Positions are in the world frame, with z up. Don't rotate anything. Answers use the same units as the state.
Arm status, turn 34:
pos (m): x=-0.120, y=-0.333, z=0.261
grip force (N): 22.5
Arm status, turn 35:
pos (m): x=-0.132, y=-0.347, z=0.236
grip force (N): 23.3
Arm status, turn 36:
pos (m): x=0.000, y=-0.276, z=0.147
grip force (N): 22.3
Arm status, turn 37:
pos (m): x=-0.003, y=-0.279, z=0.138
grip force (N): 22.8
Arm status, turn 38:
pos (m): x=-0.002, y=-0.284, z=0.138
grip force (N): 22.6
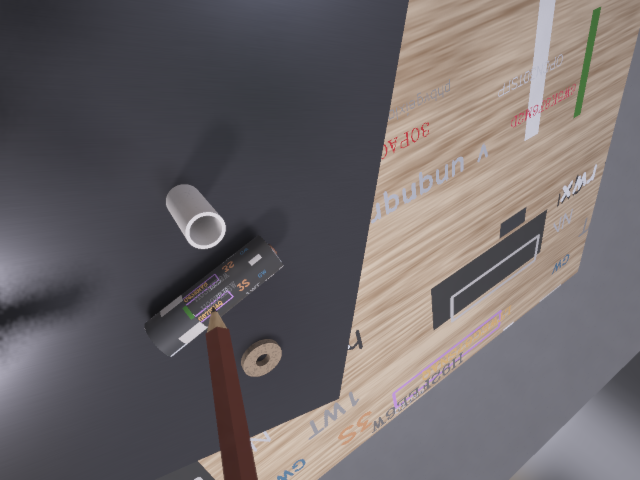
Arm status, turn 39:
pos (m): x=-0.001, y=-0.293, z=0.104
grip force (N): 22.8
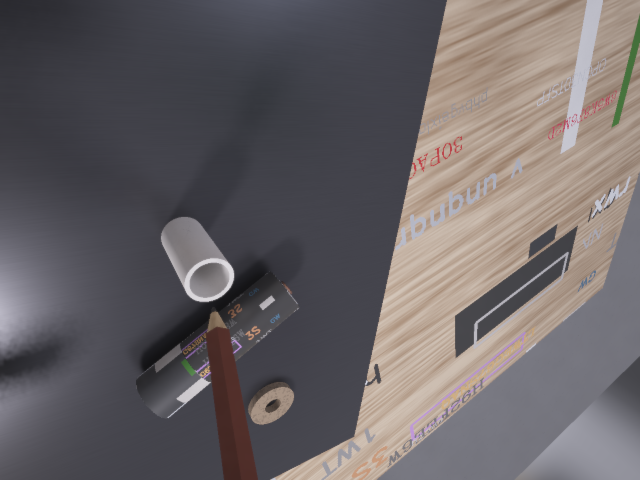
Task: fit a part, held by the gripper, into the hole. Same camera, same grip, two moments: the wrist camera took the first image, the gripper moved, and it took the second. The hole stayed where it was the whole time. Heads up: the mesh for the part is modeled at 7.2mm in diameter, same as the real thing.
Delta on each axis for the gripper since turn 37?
x=0.002, y=-0.014, z=-0.034

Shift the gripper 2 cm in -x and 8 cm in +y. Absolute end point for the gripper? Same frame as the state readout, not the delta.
x=-0.021, y=-0.213, z=0.104

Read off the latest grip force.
22.8 N
